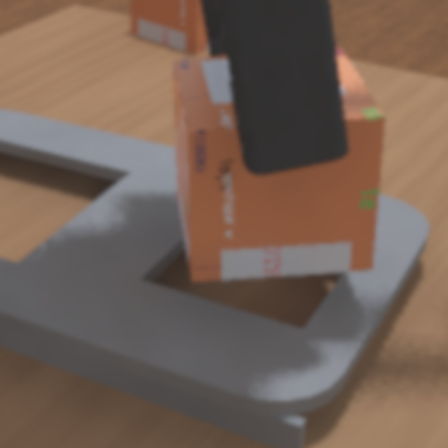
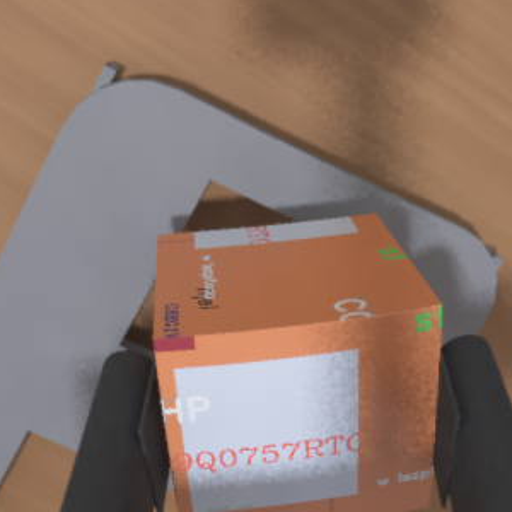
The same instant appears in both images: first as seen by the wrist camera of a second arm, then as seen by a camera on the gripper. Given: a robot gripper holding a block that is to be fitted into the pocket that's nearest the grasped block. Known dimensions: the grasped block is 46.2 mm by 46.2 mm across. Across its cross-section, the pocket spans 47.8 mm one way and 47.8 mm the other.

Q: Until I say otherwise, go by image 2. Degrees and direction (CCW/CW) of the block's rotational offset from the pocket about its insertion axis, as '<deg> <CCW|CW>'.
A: 31.7 CCW

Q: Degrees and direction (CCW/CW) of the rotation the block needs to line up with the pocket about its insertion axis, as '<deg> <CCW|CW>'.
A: 31.7 CW

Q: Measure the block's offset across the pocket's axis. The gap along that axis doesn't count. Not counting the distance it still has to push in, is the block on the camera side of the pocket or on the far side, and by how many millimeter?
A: On the camera side, 2 mm.

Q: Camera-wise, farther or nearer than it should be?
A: Nearer

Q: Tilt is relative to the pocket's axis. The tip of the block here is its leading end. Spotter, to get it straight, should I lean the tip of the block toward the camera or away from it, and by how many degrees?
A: Away from the camera, 3.1°
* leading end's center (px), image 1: (267, 230)
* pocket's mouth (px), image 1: (253, 262)
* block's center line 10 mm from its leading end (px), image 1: (267, 199)
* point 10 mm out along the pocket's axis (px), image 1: (256, 232)
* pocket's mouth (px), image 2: (253, 307)
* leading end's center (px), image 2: (273, 319)
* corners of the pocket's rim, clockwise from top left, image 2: (210, 179), (389, 262), (292, 416), (118, 345)
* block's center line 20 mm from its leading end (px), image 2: (286, 367)
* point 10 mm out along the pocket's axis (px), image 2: (257, 326)
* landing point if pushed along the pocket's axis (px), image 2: (267, 297)
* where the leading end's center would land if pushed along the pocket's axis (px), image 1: (264, 268)

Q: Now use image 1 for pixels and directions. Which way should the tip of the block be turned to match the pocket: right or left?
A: Left
